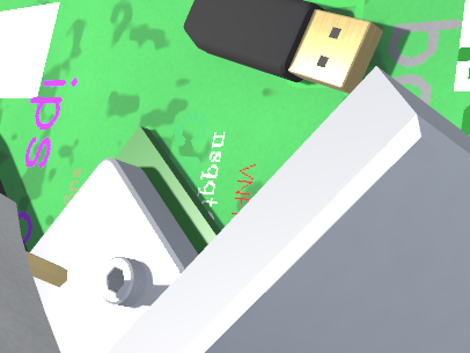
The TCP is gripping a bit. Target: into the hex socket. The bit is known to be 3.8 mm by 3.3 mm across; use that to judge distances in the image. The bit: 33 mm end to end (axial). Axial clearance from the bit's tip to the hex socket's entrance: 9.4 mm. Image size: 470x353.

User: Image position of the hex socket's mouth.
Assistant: (115, 279)
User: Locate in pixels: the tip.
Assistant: (60, 277)
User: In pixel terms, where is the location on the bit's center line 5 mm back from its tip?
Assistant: (42, 269)
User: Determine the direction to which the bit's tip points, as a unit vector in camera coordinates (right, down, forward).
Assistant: [0.59, 0.43, 0.69]
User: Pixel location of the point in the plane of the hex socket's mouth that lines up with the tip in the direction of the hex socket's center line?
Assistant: (99, 284)
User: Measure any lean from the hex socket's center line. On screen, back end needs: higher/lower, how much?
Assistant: Lower, 8°
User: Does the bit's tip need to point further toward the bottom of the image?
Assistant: No
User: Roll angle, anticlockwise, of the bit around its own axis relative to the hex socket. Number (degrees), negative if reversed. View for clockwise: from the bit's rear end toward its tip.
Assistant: -2
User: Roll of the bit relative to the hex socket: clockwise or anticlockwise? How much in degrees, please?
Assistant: 2° clockwise
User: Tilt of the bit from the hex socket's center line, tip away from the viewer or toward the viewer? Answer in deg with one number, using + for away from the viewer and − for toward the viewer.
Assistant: 8
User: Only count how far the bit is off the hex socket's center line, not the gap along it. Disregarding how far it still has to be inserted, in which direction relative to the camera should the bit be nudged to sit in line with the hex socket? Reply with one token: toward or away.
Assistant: toward
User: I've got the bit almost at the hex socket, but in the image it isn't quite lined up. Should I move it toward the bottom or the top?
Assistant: top
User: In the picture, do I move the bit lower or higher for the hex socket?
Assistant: Move it higher in the picture.
